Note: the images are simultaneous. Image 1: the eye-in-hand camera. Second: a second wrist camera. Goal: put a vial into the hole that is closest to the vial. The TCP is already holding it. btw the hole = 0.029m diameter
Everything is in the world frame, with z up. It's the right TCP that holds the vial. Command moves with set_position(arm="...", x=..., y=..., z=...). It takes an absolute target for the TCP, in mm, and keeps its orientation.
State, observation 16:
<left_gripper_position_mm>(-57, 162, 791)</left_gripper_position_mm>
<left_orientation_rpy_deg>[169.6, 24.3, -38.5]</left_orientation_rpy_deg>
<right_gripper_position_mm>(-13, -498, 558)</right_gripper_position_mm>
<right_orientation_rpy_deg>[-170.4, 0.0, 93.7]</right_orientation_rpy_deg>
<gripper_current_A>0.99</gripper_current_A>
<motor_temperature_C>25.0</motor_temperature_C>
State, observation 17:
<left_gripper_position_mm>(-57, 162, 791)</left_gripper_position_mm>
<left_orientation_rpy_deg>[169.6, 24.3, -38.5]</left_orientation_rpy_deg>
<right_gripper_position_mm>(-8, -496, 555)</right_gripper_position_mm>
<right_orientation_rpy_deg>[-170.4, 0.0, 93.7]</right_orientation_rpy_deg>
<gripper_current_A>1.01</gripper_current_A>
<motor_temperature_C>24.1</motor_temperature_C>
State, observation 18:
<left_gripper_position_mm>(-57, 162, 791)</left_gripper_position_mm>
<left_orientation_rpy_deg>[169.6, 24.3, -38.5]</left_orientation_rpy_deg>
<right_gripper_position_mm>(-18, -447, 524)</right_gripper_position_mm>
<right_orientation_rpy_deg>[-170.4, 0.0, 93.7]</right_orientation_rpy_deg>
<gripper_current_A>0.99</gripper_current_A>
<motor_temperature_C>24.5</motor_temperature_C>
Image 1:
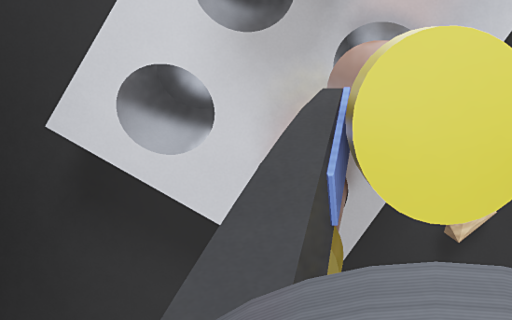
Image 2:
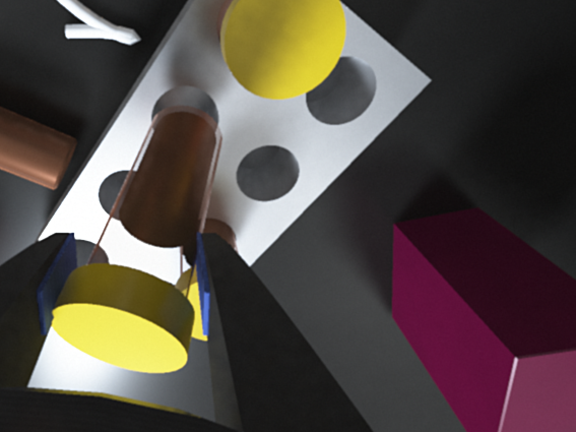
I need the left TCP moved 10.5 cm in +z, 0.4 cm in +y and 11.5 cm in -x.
set_position(arm="left", x=-172, y=166, z=896)

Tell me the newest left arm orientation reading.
[169.6, 24.3, -38.5]
